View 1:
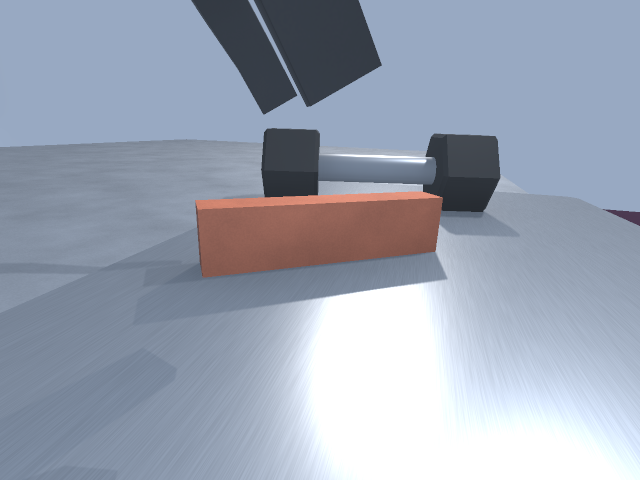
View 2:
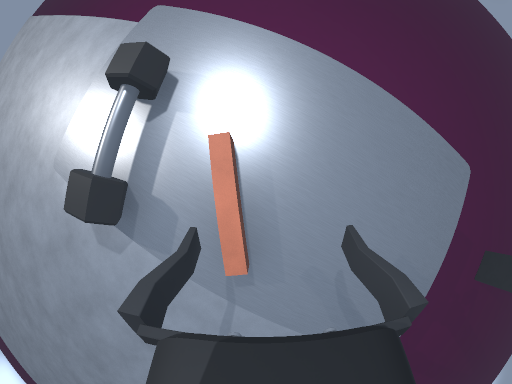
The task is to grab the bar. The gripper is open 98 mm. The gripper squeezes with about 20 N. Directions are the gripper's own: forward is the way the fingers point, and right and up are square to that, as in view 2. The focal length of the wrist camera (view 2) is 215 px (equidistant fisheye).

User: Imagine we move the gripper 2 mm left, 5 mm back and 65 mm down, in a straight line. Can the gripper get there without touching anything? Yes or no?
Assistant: Yes

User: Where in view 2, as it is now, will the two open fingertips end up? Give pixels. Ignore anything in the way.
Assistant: [209, 299] and [325, 298]

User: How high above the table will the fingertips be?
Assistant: 48 mm

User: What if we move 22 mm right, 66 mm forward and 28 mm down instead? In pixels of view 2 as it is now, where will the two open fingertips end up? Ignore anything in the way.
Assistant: [240, 218] and [337, 216]

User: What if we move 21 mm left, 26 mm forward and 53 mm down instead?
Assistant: [194, 263] and [300, 264]

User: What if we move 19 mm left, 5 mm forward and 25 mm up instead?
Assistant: [167, 202] and [320, 201]
